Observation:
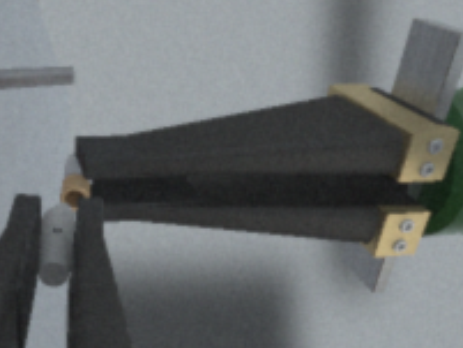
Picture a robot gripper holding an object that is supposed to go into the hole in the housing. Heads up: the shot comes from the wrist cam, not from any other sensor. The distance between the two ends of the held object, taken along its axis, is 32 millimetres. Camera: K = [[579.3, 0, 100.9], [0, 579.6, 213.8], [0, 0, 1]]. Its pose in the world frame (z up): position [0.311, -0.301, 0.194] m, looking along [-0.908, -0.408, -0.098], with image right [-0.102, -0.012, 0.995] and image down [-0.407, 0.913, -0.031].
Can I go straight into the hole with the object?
No. Shift the object 0.31 cm right and 0.20 cm away from the camera. Then slide it straight in.

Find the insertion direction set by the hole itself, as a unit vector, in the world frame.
[-0.59, -0.80, -0.06]

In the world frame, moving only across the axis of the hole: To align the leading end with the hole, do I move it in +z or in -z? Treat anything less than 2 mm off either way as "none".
+z

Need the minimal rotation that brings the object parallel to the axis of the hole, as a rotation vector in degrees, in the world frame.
[0, 0, 0]

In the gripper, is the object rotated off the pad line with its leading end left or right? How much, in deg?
0°
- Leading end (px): [62, 210]
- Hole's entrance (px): [74, 199]
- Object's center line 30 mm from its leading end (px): [54, 269]
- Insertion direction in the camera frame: [0.01, -0.49, 0.87]
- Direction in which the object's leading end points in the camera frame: [0.01, -0.49, 0.87]
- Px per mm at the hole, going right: 3.2
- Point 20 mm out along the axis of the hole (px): [70, 232]
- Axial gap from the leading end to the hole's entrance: 1.14 cm
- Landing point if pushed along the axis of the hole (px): [65, 192]
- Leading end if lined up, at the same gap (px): [72, 217]
